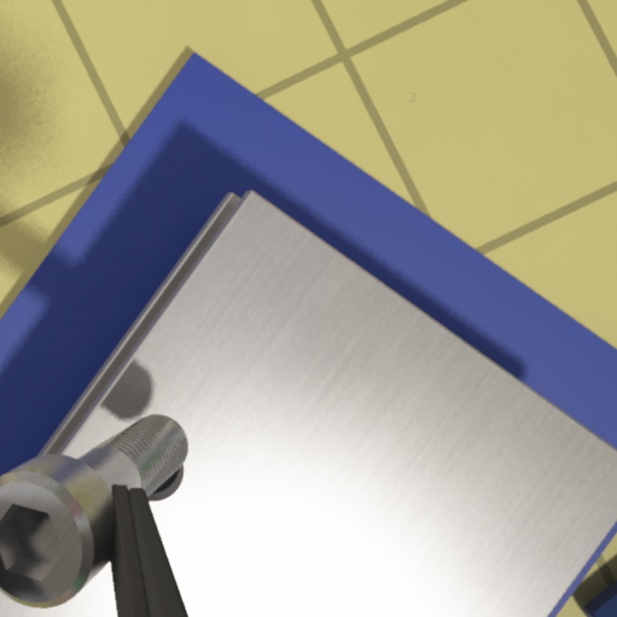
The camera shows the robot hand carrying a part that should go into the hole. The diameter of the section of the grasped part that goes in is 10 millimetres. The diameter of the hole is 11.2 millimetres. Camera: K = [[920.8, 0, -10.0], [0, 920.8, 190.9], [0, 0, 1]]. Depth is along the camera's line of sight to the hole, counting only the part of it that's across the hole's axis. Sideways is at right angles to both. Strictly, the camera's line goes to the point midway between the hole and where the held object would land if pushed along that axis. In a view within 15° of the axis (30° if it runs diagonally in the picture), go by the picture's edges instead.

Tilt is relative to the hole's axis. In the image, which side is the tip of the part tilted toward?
Right
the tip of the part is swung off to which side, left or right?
right
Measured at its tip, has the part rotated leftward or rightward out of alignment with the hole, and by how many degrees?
Rightward, 22°
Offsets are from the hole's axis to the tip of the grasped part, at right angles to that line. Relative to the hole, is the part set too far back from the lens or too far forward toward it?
Too far forward toward the lens, 6.7 mm.
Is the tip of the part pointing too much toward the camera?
No
